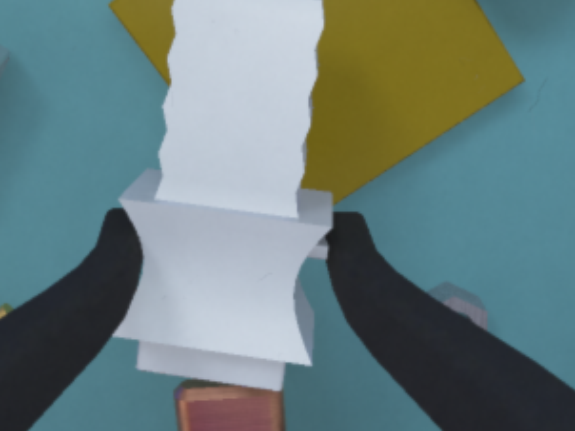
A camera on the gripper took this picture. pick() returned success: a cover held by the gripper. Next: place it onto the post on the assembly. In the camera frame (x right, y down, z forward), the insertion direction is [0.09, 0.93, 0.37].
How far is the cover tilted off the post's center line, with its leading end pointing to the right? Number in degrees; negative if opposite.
-11
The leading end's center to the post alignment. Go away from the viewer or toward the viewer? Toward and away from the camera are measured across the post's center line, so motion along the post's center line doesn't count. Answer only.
away
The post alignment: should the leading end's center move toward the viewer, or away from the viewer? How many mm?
away, 3 mm
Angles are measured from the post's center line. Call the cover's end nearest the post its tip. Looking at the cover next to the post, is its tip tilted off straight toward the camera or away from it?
Its tip is tilted off toward the camera.
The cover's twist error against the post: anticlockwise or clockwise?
The twist error is clockwise.
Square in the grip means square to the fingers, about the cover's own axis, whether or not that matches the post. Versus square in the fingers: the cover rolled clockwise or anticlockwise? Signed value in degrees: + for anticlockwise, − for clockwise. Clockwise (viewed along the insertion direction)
-6
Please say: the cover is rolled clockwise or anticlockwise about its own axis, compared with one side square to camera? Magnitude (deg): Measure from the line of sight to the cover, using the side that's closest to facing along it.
clockwise, 4°
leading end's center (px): [212, 367]
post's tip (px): [227, 381]
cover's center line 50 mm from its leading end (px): [240, 121]
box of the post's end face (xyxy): [181, 374, 273, 388]
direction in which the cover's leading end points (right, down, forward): [-0.10, 0.96, 0.26]
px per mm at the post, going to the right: 4.9
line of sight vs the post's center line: 58°
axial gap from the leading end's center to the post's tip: 5 mm
